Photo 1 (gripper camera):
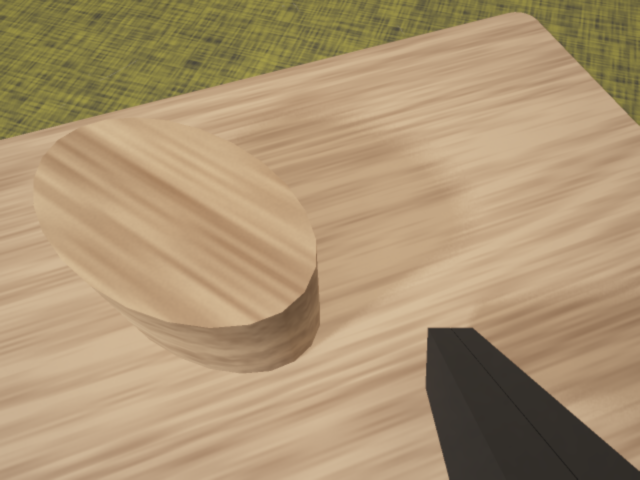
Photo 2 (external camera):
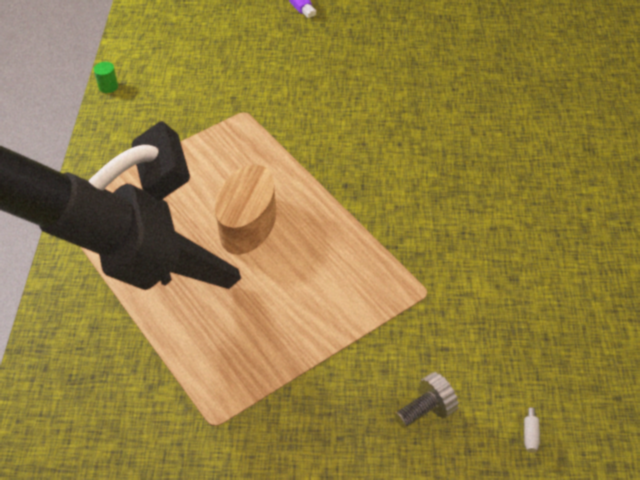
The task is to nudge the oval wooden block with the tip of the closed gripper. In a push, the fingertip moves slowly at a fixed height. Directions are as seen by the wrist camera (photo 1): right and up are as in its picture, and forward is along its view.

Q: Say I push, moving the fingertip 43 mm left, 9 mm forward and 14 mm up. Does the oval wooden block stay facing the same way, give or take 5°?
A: Yes.

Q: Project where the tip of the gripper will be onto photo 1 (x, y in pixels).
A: [297, 302]

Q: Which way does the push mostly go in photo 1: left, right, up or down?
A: left
